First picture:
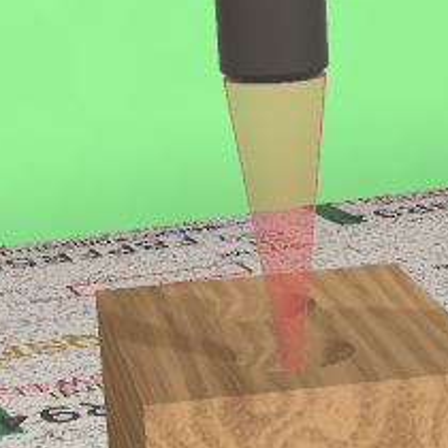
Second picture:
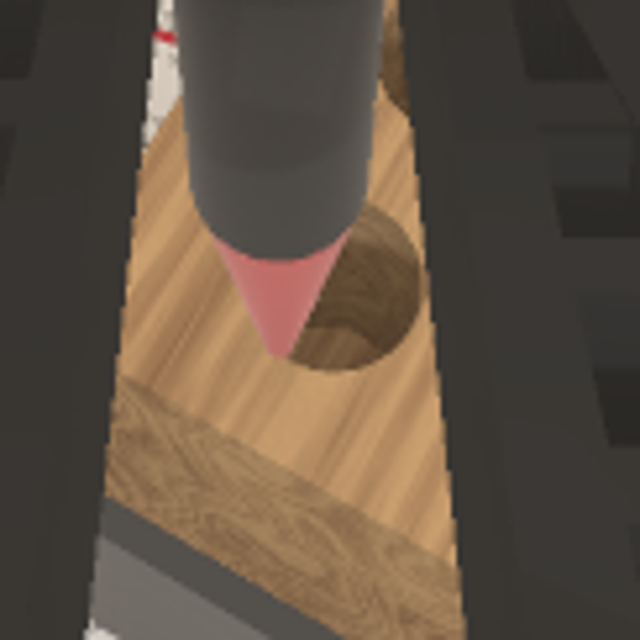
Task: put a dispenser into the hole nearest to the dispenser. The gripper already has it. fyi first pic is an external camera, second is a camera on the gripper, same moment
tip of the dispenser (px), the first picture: (292, 367)
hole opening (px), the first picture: (292, 353)
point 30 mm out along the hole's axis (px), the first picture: (278, 93)
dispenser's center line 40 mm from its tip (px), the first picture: (270, 7)
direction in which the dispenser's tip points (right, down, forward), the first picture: [0.05, 0.94, 0.32]
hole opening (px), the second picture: (333, 281)
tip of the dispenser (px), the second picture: (279, 343)
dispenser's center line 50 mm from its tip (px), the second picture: (279, 63)
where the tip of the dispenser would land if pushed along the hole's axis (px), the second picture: (279, 344)
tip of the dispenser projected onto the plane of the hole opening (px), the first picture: (292, 369)
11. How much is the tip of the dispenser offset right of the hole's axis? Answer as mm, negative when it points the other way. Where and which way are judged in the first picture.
-0.1
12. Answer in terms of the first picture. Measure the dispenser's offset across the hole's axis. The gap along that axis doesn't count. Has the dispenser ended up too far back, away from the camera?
No
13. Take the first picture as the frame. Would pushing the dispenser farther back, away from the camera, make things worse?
No
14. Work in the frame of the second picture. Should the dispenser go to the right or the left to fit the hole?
It should go to the right.
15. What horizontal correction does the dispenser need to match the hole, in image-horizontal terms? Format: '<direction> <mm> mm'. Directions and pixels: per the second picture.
right 4.1 mm
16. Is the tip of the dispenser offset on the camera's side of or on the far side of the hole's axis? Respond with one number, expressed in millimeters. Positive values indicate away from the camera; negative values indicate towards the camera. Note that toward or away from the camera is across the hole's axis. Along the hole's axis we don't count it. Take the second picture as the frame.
-5.3
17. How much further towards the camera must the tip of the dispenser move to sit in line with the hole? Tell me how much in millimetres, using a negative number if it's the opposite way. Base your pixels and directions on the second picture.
-5.3
